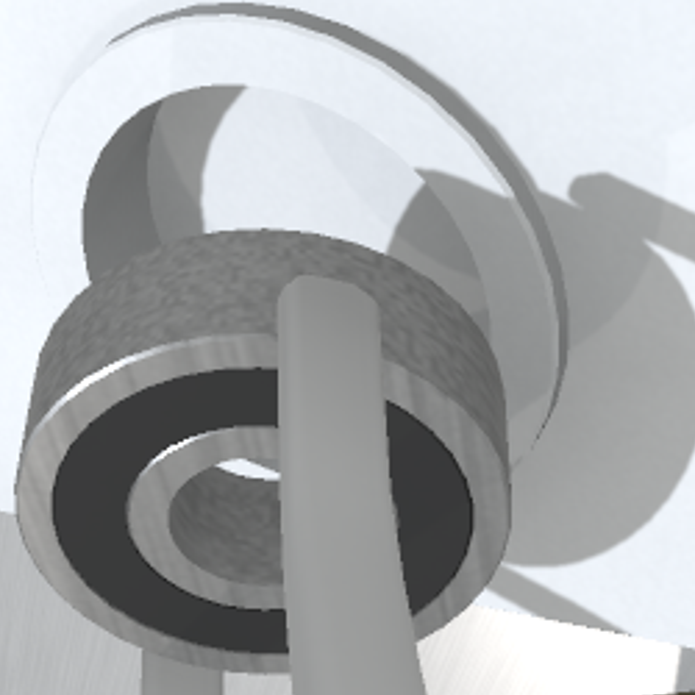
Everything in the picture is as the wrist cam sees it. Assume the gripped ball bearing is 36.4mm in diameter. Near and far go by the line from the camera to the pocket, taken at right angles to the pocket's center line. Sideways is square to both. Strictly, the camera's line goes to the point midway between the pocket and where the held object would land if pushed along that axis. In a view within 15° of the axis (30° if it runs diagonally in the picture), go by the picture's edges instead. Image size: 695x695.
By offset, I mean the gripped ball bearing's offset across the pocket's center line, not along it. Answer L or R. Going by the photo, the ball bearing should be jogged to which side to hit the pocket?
L
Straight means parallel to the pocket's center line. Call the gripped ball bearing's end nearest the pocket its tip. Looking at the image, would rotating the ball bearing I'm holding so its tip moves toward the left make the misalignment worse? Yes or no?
Yes
